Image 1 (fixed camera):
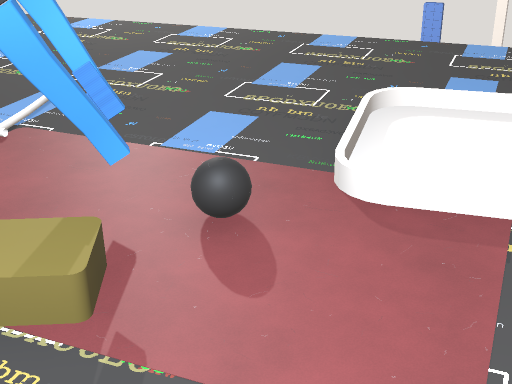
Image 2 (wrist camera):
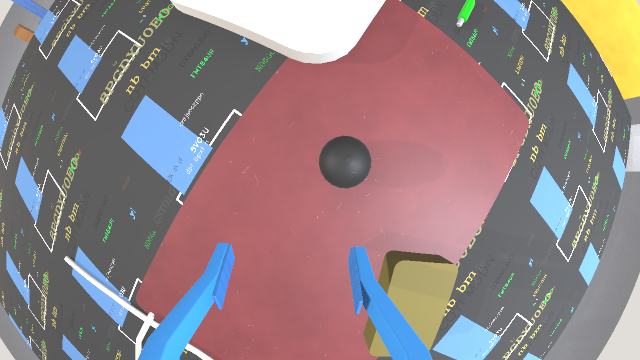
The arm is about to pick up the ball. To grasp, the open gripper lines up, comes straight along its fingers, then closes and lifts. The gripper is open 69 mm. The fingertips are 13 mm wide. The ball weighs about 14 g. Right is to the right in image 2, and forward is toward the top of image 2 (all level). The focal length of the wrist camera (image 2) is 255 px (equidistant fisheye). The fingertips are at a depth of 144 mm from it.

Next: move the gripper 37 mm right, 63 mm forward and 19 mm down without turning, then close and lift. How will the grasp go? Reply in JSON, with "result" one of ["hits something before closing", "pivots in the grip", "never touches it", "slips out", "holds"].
{"result": "holds"}

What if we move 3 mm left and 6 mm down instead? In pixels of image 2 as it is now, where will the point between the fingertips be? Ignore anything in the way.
[285, 250]
